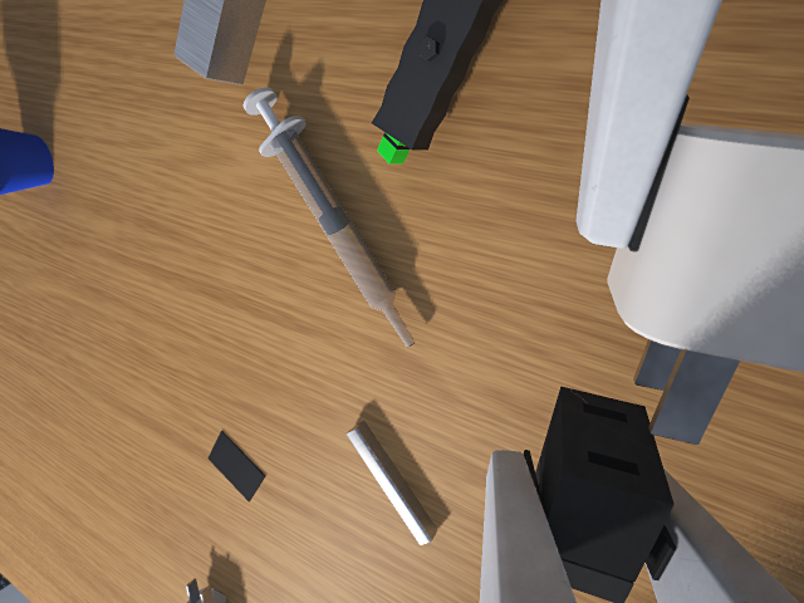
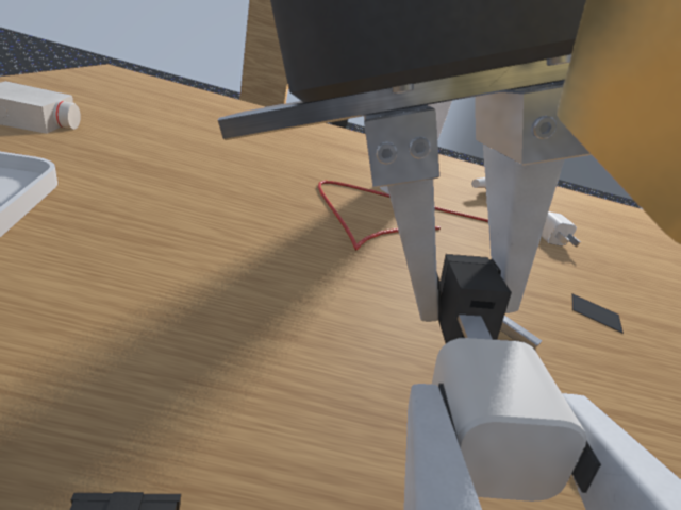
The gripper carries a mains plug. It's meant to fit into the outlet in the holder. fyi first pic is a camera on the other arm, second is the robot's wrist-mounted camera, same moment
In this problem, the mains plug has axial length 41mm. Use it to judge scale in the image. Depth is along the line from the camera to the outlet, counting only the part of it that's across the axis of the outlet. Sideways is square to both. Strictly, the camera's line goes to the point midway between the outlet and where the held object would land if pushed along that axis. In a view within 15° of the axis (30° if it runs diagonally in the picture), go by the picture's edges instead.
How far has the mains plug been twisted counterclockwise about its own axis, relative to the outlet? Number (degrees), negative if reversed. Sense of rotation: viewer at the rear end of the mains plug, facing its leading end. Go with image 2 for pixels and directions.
1
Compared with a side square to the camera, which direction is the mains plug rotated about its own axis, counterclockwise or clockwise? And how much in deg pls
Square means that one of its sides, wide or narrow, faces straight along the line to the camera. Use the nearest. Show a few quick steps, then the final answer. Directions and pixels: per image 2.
Across its leading end, its midline runs from (454,333) to (475,335)
Square to the camera, that would run from (454,337) to (475,331)
So it's rolled about 27° clockwise
So: 27° clockwise
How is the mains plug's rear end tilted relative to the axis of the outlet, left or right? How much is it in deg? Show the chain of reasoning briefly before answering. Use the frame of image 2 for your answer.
Leading end at (465,334)
30 mm back along its center line: (497,418)
If it were straight, that would be at (497,418)
The difference has a component of 0.0 px right
At about 4.6 px/mm, that's 0.0 / 4.6 = 0.0 mm
Its rear end leans asin(0.0 / 30) = 0° that way
So: 0°
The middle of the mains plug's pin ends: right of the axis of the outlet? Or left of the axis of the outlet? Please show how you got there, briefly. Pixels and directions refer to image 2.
Leading end at (465,334), outlet at (477,321)
Gap along the axis ≈ 7.5 mm
Pushed straight in, it lands at (459,319)
Its miss has a component of 16.4 px left
Scale that way ≈ 3.29 px/mm
Offset = 16.4 / 3.29 = 5.0 mm
So: Left
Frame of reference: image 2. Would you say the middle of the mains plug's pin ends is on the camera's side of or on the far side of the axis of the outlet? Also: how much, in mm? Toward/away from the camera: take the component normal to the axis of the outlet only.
3.1 mm to the camera's side
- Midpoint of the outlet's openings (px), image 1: (608,436)
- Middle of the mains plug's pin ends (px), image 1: (661,410)
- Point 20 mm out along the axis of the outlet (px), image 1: (647,333)
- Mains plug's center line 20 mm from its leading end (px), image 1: (711,296)
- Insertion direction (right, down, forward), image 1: [-0.08, 0.89, 0.44]
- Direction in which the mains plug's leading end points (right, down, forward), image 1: [-0.08, 0.89, 0.44]
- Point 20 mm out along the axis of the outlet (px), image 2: (498,366)
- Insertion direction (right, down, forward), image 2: [0.05, -0.44, 0.90]
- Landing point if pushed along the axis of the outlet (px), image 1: (646,446)
